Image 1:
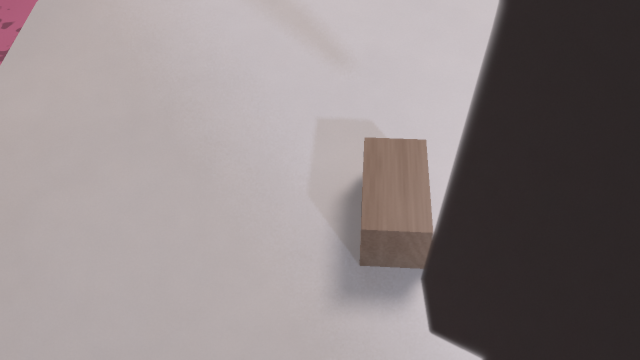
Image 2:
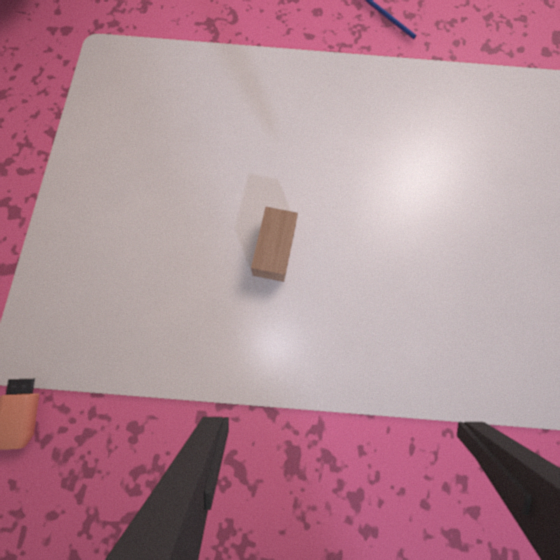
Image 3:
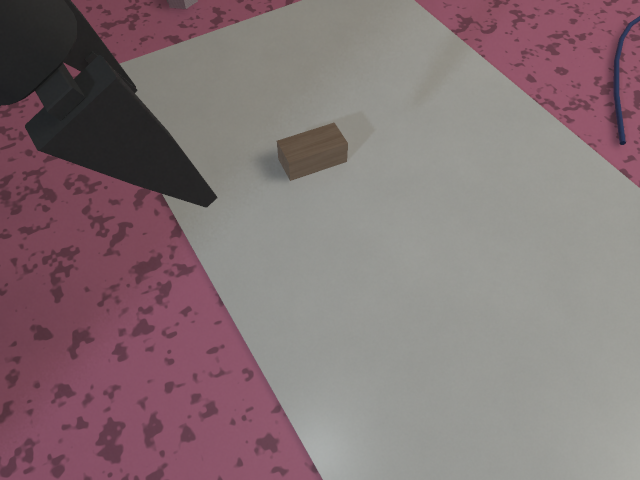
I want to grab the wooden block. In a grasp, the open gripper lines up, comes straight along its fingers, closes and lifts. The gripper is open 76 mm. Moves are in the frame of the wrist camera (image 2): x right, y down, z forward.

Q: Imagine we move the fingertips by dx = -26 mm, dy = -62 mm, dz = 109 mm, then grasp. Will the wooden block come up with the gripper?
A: Yes.

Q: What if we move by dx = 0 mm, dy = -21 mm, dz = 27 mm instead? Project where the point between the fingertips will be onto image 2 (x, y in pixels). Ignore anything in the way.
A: (331, 348)

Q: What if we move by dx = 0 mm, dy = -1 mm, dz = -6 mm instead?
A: (347, 433)

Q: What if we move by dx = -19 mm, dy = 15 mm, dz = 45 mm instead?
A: (284, 416)

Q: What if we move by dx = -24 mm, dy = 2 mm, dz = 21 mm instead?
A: (272, 408)

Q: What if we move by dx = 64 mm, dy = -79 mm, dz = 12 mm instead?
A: (510, 197)

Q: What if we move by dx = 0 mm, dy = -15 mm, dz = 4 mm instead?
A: (340, 376)

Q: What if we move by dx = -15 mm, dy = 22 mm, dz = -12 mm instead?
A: (301, 519)

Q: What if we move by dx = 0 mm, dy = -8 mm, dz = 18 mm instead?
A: (334, 386)
